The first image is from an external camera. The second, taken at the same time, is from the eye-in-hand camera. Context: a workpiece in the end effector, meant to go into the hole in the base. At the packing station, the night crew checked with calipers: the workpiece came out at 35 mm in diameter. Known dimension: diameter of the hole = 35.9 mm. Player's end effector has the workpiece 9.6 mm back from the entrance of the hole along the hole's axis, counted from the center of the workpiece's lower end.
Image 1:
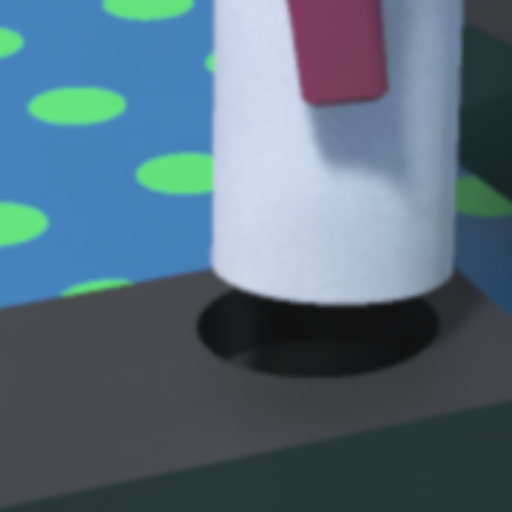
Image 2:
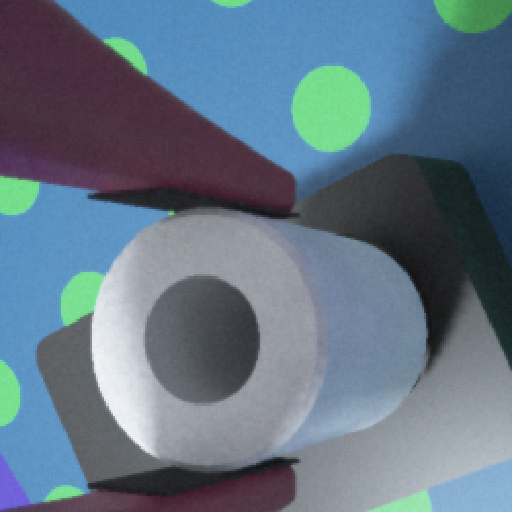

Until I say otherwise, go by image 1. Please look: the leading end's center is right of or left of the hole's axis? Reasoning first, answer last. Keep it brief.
Leading end at (332, 264), hole at (318, 324)
Gap along the axis ≈ 9.6 mm
Pushed straight in, it lands at (333, 324)
Its miss has a component of 15.4 px right
Scale that way ≈ 6.8 px/mm
Offset = 15.4 / 6.8 = 2.3 mm
Answer: right
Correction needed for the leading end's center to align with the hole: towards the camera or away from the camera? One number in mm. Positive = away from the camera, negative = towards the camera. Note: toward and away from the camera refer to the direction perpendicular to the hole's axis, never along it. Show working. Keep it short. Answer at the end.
Image 1: leading end at (332, 264), hole at (318, 324)
Image 2: leading end at (331, 335), hole at (340, 328)
Let g be the gap along the axis, d the offset away from image 1's camera, and s the offset to the right in image 1
s ≈ 2.3 mm
In image 1 it looks 8.7 mm out along the axis: 0.9 g + 0.43 d = 8.7
In image 2 it looks 0.6 mm across the axis (down is positive): -0.96 d + 0.29 s = 0.6
Solving: g = 9.6 mm, d = 0.1 mm
Answer: -0.1
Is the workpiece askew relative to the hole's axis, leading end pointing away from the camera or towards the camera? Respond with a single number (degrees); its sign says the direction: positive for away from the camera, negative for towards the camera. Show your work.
Leading end at (332, 264)
20 mm back along its center line: (335, 132)
If it were straight, that would be at (330, 137)
The difference has a component of 6.4 px away from the camera
At about 2.7 px/mm, that's 6.4 / 2.7 = 2.4 mm
Its tail end leans asin(2.4 / 20) = 7° that way, so its leading end points towards the camera
Answer: -7
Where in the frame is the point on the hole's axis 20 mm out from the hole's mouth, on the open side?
(316, 199)
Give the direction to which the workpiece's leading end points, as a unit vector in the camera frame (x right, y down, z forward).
[-0.04, 0.93, 0.37]
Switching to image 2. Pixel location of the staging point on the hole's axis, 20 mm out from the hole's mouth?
(295, 343)
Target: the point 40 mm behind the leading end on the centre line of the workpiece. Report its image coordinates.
(229, 338)
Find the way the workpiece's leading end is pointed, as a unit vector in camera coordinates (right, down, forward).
[0.33, 0.00, 0.95]
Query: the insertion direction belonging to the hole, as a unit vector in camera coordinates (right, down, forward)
[0.36, -0.12, 0.93]
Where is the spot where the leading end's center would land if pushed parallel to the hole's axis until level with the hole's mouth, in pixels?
(351, 328)
